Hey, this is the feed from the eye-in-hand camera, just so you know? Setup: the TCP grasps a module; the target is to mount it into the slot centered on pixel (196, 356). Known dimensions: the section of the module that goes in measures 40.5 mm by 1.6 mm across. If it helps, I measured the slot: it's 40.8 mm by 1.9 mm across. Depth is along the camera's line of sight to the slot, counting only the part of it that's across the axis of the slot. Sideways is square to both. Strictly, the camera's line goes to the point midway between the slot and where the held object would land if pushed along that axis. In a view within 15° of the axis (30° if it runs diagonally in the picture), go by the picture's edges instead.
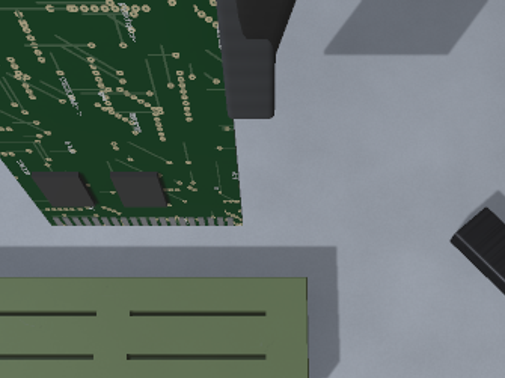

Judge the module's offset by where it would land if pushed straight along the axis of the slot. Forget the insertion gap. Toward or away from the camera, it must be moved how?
Toward the camera

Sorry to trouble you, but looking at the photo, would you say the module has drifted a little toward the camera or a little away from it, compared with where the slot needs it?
away

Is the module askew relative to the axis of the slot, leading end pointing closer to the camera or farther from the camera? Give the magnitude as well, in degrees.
0°

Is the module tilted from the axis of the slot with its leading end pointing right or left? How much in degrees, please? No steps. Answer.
0°
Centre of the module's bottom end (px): [147, 223]
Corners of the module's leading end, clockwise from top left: [53, 219], [242, 219], [241, 226], [53, 226]
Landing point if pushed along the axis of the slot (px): [182, 306]
